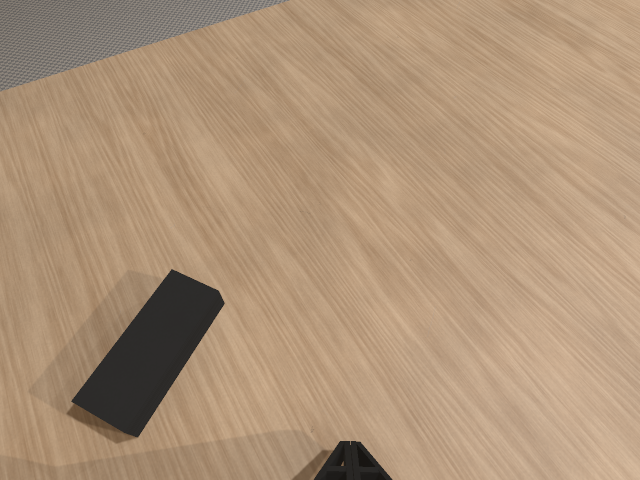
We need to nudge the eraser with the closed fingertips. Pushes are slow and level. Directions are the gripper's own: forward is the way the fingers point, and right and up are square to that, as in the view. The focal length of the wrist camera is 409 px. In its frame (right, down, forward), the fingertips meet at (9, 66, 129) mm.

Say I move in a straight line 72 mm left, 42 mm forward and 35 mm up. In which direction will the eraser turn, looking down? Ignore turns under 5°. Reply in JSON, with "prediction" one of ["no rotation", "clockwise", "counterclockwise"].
{"prediction": "counterclockwise"}

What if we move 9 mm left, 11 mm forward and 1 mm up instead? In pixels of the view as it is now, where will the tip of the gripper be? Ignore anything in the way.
(323, 420)
